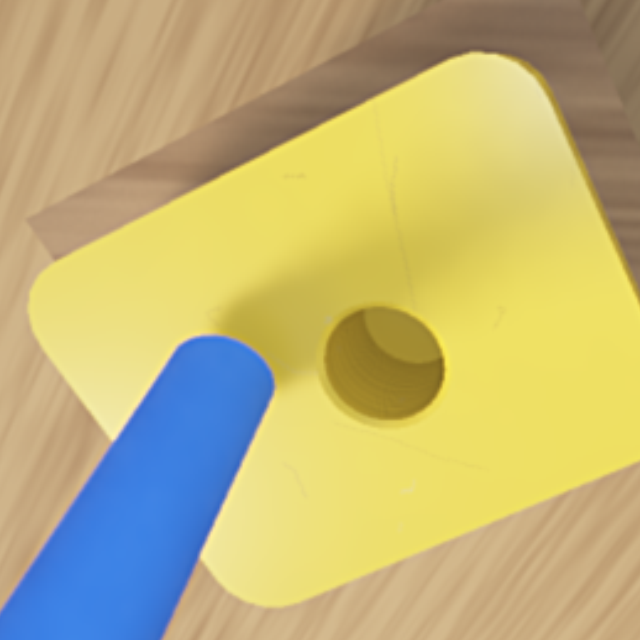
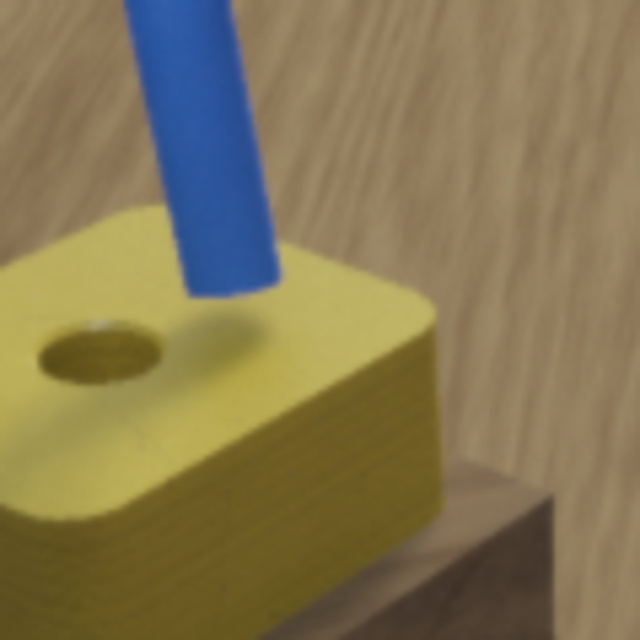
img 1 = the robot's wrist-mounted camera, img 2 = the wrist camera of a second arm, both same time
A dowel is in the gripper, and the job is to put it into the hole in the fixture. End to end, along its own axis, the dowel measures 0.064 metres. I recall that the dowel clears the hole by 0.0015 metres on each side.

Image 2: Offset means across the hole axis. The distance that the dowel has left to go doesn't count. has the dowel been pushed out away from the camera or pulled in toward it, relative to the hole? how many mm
pushed out away from the camera, 6 mm

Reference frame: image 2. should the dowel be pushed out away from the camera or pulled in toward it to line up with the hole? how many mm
pulled in toward the camera, 6 mm

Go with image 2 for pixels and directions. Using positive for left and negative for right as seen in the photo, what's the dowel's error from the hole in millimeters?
-19 mm

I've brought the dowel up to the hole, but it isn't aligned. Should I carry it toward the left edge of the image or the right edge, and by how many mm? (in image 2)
The left edge, 19 mm

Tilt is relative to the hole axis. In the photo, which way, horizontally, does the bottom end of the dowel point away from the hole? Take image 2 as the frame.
Right

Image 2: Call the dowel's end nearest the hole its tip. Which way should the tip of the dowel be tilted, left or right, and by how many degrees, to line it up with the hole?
Left, 4 degrees

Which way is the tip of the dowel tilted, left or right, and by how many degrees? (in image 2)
Right, 4 degrees

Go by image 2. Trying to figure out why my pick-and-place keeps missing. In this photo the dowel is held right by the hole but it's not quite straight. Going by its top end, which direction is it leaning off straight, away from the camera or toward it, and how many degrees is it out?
Away from the camera, 13°

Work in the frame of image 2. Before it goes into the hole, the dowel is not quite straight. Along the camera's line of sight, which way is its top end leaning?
Away from the camera

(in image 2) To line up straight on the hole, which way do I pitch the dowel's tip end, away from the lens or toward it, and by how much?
Away from the lens, 13°
